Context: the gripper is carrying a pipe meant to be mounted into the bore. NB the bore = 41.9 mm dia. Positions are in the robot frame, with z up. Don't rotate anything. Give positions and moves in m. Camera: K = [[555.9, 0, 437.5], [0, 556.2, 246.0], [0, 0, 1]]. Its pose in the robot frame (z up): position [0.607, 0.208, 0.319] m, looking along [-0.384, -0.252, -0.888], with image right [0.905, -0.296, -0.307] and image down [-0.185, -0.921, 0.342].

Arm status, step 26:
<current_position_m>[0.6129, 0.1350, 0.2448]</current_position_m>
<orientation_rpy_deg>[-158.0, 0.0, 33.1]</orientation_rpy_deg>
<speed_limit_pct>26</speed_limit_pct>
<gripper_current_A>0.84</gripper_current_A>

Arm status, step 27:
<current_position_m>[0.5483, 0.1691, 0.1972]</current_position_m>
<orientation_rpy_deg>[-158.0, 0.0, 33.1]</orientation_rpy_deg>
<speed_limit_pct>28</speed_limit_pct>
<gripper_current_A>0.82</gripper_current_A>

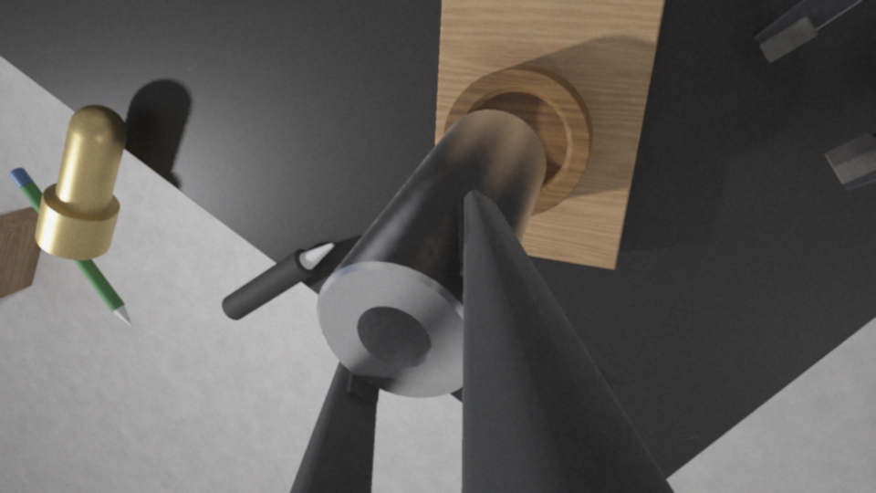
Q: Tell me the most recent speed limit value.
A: 28%
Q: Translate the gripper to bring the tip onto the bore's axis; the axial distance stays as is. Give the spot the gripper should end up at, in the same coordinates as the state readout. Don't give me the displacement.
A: [0.5499, 0.1685, 0.1972]
